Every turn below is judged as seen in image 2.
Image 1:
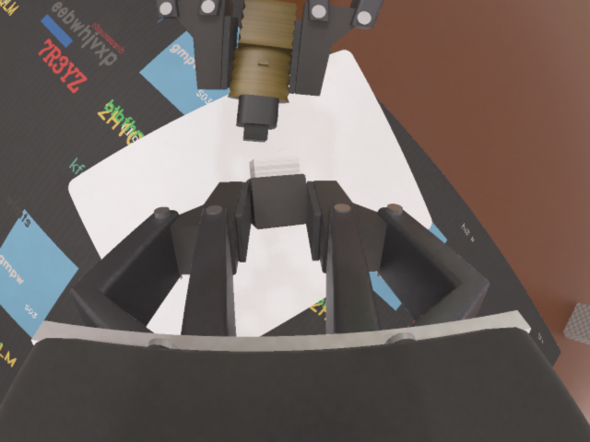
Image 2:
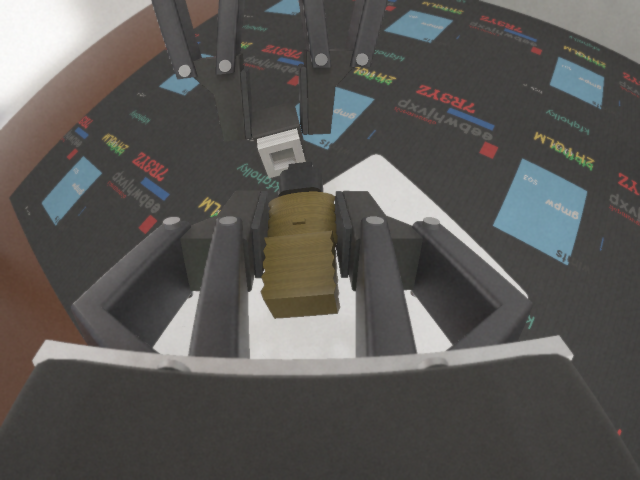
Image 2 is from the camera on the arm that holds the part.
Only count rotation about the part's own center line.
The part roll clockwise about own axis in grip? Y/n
no
